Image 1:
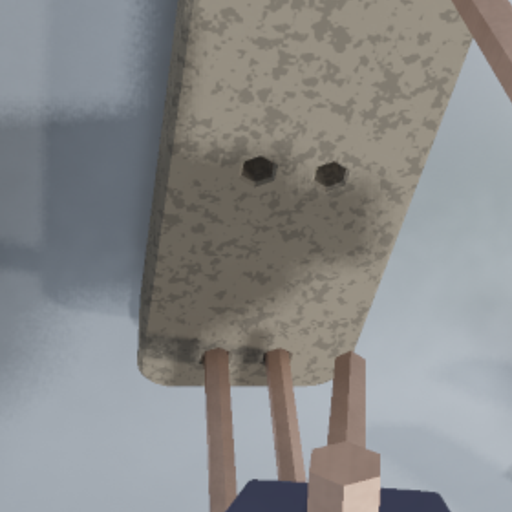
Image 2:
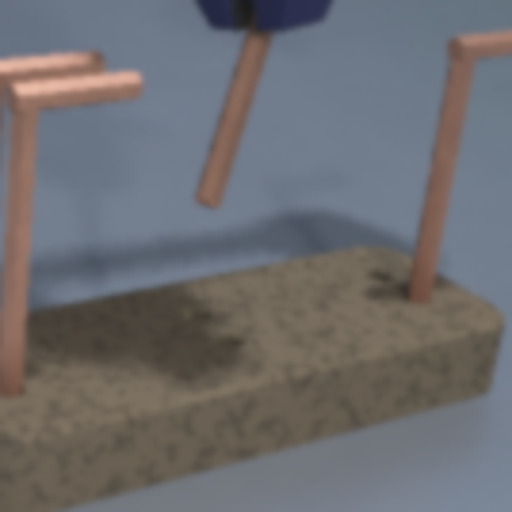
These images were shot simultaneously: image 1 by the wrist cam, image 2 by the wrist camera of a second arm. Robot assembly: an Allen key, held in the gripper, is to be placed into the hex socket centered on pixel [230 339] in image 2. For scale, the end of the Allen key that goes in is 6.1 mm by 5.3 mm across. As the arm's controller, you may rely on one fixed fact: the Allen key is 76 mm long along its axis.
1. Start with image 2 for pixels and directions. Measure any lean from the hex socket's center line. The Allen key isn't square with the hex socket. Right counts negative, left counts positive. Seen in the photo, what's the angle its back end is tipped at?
-10°

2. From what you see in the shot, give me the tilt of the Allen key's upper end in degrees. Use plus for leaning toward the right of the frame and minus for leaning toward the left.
10°

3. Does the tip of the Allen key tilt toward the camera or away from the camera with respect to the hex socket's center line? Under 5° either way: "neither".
Toward

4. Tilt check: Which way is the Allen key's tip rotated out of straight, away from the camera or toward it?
The tip is rotated 31° toward the camera.

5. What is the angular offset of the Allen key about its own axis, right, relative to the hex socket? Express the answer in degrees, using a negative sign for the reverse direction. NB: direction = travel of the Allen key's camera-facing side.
9

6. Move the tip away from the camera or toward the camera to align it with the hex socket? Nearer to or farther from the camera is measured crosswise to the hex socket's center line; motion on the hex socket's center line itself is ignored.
Away
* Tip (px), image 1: (350, 366)
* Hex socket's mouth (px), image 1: (330, 176)
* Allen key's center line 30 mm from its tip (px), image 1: (345, 463)
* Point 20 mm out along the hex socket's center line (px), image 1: (348, 249)
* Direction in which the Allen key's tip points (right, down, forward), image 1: [0.04, -0.11, 0.99]
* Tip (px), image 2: (206, 204)
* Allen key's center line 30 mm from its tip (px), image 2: (246, 77)
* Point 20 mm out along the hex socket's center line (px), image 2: (240, 262)
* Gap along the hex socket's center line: 36.2 mm
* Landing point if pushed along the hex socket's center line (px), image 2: (189, 349)
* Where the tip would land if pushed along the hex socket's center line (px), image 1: (319, 219)
